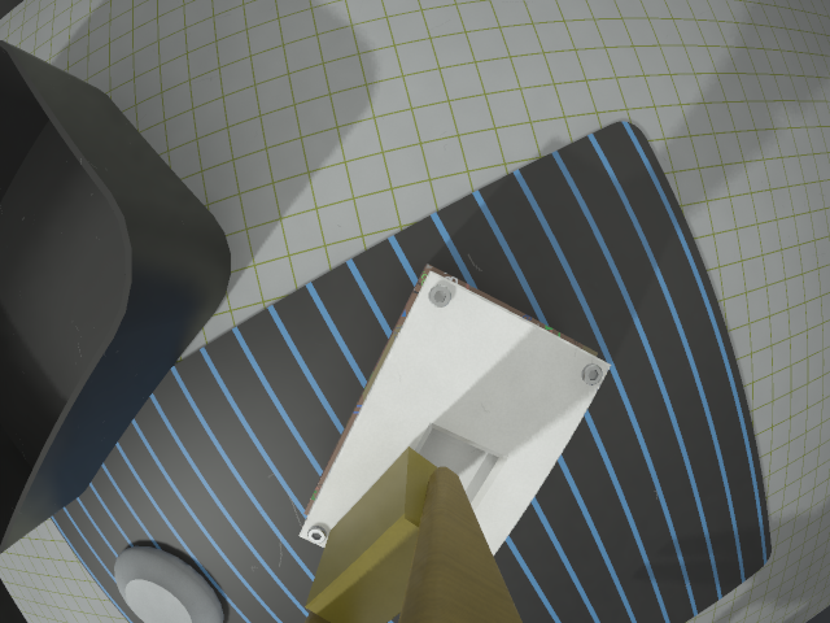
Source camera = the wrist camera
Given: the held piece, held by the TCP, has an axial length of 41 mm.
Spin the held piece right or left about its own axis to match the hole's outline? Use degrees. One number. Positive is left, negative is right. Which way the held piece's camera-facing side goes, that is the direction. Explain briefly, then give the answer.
Across its leading end, its midline runs from [369, 491] to [412, 521]
Matched to the hole, that would run from [366, 495] to [415, 517]
So it's rolled about 13° right
Answer: 13
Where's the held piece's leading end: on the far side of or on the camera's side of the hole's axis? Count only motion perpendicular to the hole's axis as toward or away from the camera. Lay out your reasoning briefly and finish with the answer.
Leading end at [391, 506], hole at [432, 503]
Gap along the axis ≈ 1.1 mm
Pushed straight in, it lands at [391, 504]
Its miss has a component of 2.8 px away from the camera
Scale that way ≈ 2.52 px/mm
Offset = 2.8 / 2.52 = 1.1 mm
Answer: Far side
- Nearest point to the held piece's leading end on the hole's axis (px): [433, 504]
